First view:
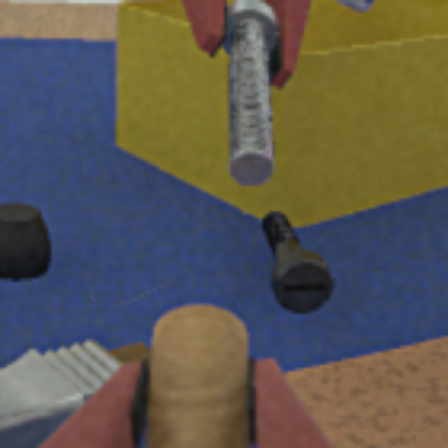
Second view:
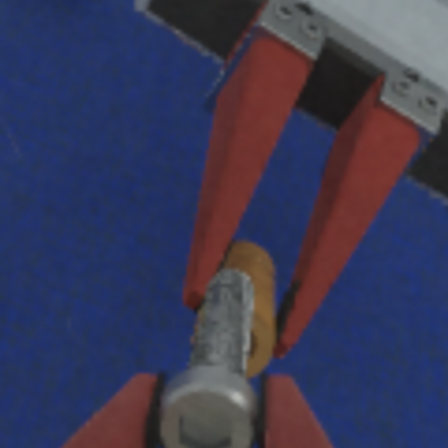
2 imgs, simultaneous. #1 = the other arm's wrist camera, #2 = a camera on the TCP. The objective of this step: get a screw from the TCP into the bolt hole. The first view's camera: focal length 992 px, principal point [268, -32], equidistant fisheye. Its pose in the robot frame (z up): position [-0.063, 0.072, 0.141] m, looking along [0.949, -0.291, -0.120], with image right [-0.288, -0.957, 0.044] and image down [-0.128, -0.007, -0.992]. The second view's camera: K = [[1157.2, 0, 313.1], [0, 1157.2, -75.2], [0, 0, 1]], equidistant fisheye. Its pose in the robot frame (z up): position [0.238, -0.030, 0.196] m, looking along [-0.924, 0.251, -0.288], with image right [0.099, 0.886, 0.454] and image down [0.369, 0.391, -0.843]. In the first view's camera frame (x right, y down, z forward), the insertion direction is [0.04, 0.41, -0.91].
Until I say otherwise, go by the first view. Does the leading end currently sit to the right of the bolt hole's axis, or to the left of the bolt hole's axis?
right
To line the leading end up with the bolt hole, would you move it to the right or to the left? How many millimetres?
8.6 mm left
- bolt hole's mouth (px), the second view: [233, 344]
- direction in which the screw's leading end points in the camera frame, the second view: [-0.01, 0.00, 1.00]
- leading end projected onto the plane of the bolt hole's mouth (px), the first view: [255, 262]
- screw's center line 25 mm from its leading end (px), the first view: [249, 93]
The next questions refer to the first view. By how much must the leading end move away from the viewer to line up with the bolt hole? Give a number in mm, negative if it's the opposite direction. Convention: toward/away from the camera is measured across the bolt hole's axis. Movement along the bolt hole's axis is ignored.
16.5
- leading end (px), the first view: [251, 169]
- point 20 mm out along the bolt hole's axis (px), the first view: [202, 257]
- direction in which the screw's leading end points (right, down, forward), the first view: [0.03, 0.41, -0.91]
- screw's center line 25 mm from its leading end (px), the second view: [221, 345]
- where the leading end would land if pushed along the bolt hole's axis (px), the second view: [236, 250]
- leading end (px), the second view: [230, 291]
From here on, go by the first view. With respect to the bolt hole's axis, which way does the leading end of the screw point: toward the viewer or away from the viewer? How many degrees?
0°
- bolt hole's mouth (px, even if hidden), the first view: [200, 338]
